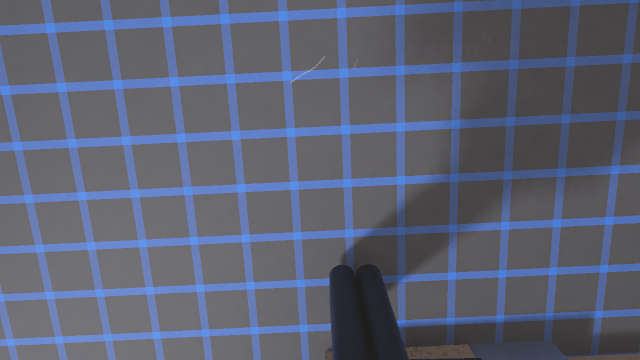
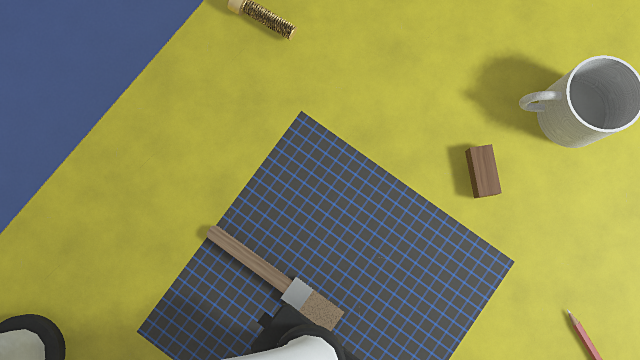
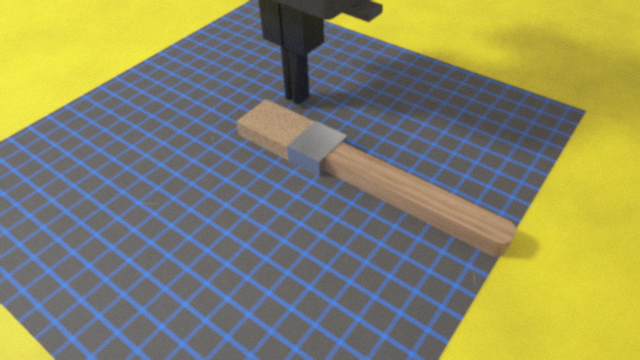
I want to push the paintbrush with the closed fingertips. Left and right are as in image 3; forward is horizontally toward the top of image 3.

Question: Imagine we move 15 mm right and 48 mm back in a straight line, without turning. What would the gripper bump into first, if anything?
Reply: The paintbrush
